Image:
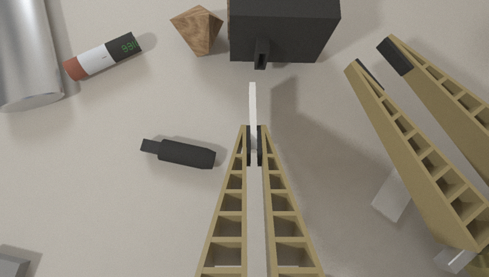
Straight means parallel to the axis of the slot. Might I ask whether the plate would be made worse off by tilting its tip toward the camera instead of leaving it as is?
Yes

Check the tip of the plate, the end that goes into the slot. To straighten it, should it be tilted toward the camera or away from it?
Away from it

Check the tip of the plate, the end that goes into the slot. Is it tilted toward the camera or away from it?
Toward the camera

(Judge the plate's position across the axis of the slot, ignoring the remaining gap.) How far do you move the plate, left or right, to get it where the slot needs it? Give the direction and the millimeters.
6.1 mm right

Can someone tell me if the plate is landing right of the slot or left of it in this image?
It's landing left of it.
